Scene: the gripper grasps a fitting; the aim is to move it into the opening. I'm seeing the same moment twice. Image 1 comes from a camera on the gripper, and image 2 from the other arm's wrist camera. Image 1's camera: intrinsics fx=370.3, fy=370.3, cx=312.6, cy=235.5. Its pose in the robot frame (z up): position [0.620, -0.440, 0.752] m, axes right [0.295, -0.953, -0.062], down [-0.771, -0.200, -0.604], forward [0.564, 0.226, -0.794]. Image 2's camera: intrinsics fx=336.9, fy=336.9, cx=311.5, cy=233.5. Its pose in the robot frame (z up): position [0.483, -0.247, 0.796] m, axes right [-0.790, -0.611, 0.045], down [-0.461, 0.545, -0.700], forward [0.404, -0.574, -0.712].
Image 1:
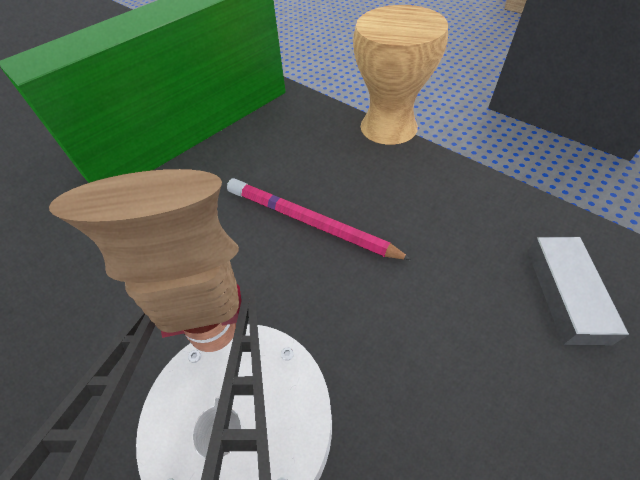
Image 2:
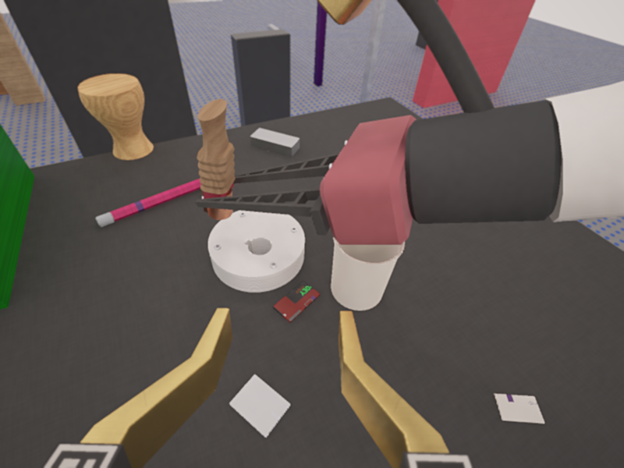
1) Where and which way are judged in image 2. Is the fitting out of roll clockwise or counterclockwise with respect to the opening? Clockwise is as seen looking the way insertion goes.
Counterclockwise

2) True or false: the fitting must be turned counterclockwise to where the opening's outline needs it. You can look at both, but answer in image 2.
False

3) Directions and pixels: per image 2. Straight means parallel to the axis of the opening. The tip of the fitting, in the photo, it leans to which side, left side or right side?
left

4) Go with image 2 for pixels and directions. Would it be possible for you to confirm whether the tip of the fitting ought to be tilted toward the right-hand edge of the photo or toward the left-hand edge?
It ought to be tilted toward the right-hand edge.

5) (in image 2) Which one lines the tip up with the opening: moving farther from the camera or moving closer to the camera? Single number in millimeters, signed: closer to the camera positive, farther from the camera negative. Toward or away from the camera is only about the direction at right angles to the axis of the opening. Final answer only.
19.7

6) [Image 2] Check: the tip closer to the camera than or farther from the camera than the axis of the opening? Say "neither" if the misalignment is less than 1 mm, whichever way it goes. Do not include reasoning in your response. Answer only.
Farther

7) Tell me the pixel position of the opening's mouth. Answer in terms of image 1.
(216, 431)

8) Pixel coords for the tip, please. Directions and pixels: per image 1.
(212, 329)

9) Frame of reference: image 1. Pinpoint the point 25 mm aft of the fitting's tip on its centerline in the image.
(199, 305)

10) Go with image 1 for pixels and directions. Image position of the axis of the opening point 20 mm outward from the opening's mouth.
(202, 421)

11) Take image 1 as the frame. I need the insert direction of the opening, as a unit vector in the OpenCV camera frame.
[0.06, 0.60, 0.79]

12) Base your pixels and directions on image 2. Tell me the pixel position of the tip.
(220, 212)

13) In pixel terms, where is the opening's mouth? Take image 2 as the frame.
(259, 246)

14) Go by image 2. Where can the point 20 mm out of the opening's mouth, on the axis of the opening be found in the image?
(258, 229)

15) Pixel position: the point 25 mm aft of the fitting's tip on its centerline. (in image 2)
(218, 187)

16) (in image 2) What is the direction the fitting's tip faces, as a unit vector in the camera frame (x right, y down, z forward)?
[-0.12, 0.74, 0.66]

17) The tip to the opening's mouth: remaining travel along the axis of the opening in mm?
26.5 mm

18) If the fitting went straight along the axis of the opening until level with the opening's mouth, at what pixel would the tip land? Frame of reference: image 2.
(224, 234)

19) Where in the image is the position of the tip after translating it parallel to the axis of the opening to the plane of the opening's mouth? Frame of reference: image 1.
(227, 351)

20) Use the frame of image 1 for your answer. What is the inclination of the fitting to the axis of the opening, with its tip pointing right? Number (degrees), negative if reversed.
-5

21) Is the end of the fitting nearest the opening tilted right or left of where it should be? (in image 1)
left
